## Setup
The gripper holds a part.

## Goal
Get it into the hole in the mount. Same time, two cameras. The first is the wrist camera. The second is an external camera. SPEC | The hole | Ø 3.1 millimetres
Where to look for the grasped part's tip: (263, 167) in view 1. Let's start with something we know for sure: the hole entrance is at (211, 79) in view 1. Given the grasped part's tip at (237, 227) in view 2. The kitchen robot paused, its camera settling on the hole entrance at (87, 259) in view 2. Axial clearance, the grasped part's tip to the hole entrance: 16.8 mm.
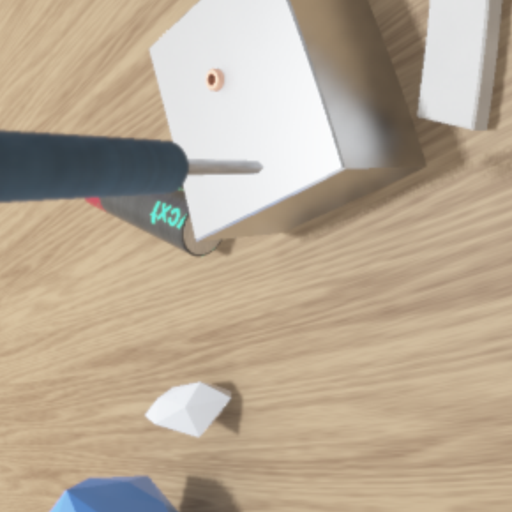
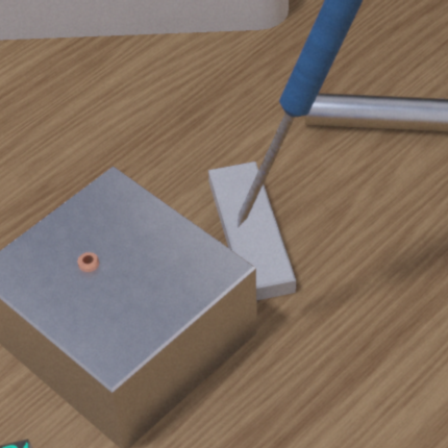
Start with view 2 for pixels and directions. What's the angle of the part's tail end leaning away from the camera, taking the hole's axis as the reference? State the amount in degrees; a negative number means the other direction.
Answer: 9
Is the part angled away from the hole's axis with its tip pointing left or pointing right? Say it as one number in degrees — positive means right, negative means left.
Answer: -23
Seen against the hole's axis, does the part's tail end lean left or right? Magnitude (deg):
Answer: right, 23°
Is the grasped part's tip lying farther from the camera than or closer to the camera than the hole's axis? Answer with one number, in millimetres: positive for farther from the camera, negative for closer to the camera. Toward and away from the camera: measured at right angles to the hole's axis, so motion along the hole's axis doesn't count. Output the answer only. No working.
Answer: -8.8
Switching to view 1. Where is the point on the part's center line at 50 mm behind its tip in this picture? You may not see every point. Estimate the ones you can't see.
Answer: (122, 166)
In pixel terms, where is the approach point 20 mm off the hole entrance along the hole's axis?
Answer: (145, 75)
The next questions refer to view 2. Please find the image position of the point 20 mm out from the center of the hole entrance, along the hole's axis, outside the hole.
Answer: (78, 211)
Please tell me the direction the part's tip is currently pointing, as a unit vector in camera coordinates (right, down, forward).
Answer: [-0.35, 0.70, 0.63]
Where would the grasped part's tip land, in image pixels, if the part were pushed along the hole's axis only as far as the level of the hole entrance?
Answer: (238, 267)
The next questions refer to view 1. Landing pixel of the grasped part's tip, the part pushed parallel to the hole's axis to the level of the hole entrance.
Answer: (320, 166)
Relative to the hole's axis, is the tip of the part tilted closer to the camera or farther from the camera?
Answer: farther
